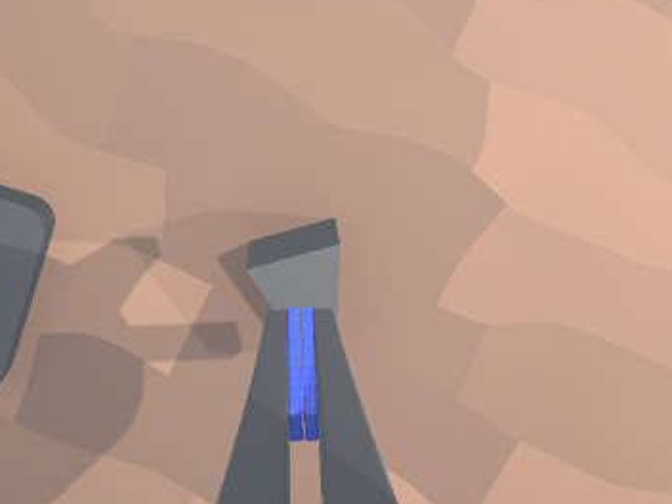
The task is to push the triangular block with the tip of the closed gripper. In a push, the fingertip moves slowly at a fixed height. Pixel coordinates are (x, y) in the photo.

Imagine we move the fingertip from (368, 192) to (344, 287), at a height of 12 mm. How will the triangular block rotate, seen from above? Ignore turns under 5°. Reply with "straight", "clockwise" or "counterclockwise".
straight
